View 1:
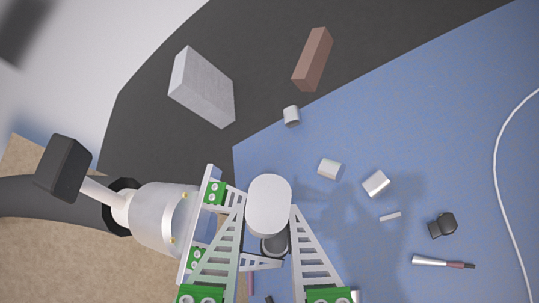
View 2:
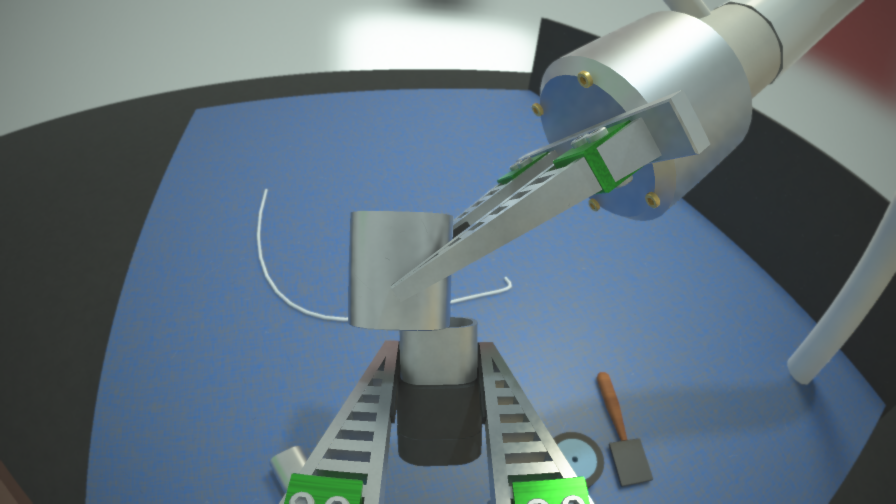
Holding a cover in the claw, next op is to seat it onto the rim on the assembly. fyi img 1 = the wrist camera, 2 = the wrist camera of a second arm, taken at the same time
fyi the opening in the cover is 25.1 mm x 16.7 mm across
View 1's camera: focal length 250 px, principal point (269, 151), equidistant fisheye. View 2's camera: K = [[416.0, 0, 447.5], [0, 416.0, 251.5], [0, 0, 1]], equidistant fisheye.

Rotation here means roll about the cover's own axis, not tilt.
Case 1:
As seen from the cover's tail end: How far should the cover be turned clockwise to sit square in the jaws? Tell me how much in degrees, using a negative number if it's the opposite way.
-7
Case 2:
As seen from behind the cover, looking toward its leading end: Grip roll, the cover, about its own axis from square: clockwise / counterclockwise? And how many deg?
clockwise, 7°
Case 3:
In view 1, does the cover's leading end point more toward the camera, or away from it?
away
